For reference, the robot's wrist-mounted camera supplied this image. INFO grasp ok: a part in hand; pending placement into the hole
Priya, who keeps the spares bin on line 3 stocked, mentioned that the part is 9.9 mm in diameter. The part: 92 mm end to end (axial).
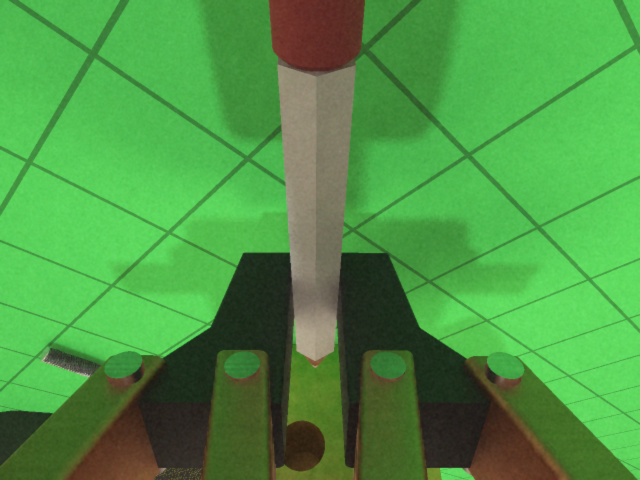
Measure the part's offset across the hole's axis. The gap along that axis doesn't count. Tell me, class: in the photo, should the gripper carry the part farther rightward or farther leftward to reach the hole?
It should carry it farther leftward.
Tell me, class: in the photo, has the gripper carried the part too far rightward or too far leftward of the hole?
It has carried it too far rightward.
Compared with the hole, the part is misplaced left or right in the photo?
Right
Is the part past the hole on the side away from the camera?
Yes
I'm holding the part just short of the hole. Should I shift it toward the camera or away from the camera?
I should shift it toward the camera.
